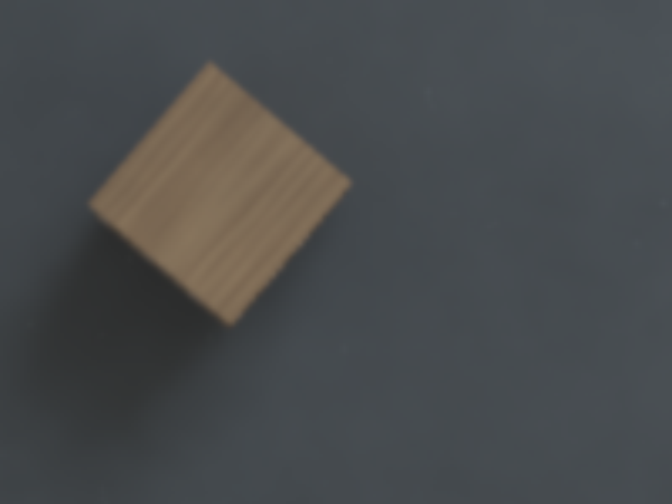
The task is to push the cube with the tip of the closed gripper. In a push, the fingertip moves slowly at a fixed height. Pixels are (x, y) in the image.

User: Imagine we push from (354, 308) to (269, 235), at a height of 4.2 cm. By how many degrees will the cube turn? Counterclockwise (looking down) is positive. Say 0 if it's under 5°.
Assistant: 0
